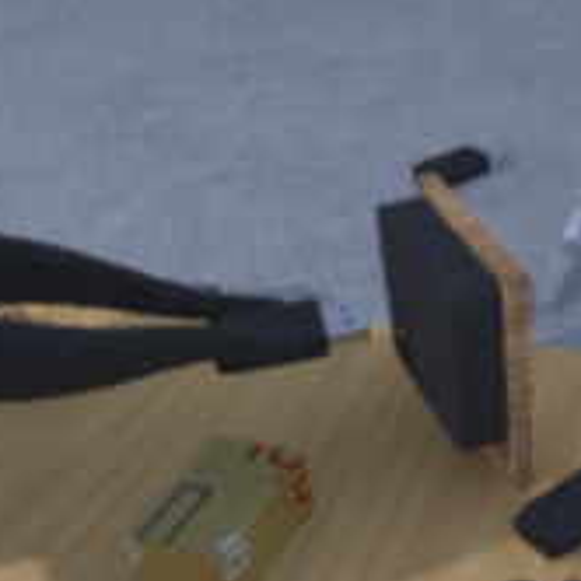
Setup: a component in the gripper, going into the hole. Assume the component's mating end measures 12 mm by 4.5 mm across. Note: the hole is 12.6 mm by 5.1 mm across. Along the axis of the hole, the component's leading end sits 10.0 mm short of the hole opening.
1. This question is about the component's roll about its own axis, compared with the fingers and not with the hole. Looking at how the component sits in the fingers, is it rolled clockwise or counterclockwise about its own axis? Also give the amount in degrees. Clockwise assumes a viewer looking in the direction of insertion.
Can't tell exactly from this view: probably between 43.0° clockwise and 6.0° clockwise. A closer look or another angle would help.
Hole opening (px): (405, 350)

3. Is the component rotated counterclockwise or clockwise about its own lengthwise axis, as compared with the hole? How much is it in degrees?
Unclear from this view: probably between 39.0° clockwise and 1.0° clockwise. I'd look again from closer, or from another side.
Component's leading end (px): (366, 318)

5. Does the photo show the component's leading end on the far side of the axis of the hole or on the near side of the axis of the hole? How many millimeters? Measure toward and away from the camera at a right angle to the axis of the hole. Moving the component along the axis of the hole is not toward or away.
Hard to tell from this view: probably between 16 mm to the near side and 3 mm to the far side. A closer look or another angle would help.

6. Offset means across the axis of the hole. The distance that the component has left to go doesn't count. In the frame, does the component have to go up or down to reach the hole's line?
It has to go down in the frame.

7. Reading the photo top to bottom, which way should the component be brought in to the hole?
Toward the bottom
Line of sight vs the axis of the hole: 77.3°
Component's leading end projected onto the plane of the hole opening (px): (400, 309)
